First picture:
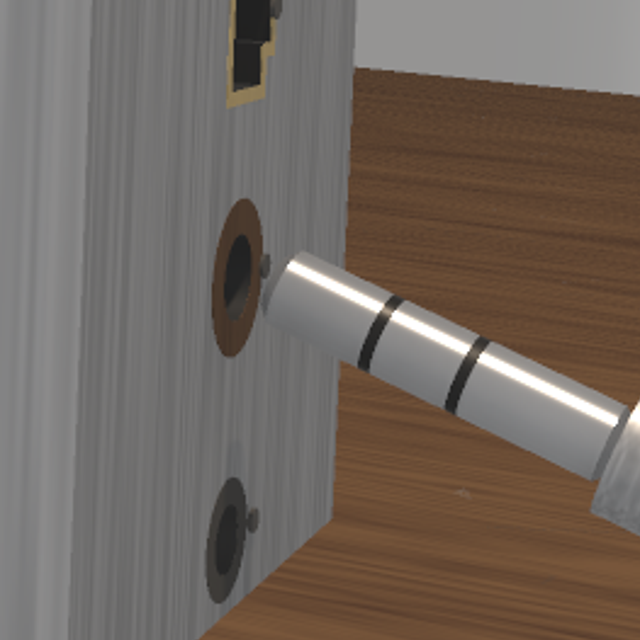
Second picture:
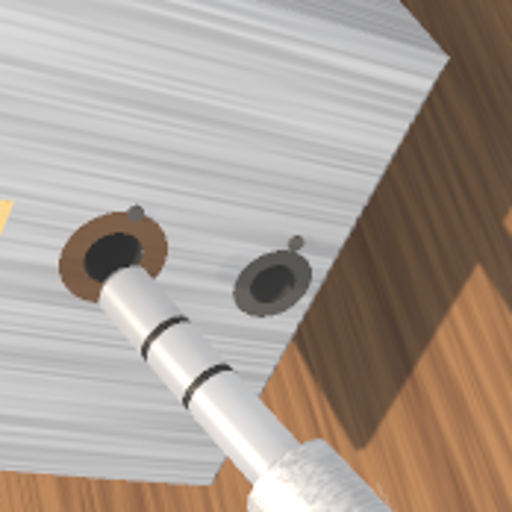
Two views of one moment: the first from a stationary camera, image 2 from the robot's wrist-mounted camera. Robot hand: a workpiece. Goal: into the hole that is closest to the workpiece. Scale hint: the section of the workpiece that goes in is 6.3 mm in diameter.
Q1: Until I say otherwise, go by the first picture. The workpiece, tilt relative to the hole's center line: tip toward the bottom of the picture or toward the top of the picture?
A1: Up
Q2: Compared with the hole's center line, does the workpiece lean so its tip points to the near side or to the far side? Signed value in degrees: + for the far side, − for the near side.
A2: -2
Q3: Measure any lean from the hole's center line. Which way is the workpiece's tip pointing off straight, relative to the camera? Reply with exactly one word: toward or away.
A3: toward
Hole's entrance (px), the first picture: (237, 277)
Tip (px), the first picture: (275, 282)
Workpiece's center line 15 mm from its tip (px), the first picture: (446, 364)
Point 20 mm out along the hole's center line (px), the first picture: (486, 299)
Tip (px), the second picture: (118, 283)
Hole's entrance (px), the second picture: (113, 258)
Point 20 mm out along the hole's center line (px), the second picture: (168, 378)
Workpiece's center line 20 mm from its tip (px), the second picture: (227, 409)
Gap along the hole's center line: 3.3 mm
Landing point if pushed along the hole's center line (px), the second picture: (110, 264)
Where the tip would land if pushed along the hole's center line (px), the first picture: (234, 278)
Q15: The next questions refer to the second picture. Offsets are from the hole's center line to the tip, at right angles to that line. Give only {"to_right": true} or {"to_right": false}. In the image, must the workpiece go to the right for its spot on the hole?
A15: {"to_right": true}
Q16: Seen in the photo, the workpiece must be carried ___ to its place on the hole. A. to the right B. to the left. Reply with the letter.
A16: A
